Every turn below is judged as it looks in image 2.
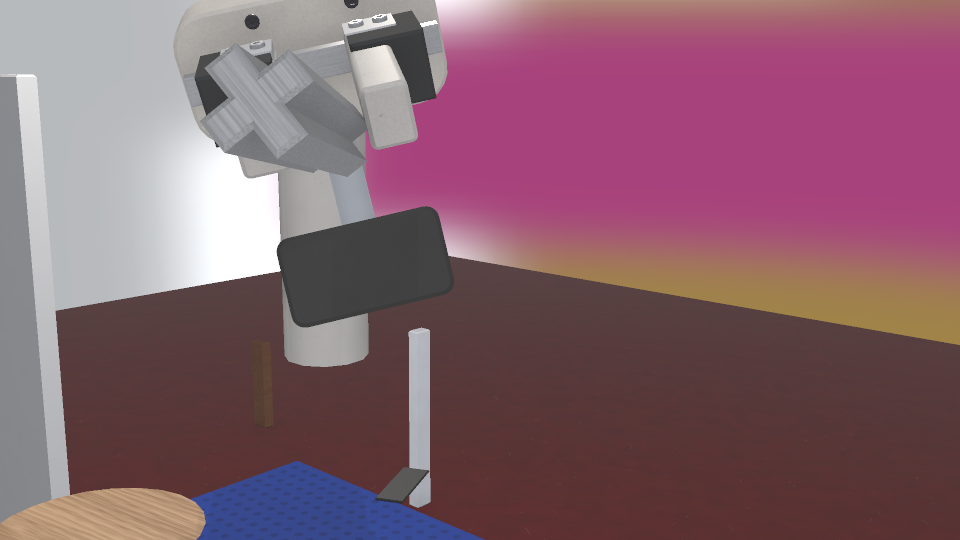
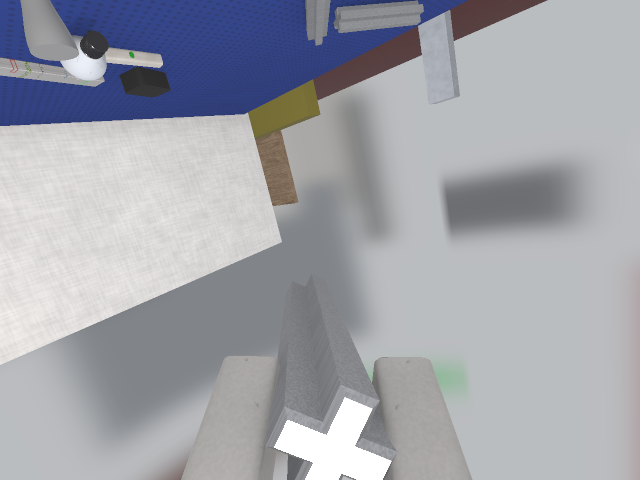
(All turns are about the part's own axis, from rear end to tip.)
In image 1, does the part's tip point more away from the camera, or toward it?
toward
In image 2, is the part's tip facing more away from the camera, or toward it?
away
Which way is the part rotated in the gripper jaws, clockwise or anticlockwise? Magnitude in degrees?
25 deg clockwise
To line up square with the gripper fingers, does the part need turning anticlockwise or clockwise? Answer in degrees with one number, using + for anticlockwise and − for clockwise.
25
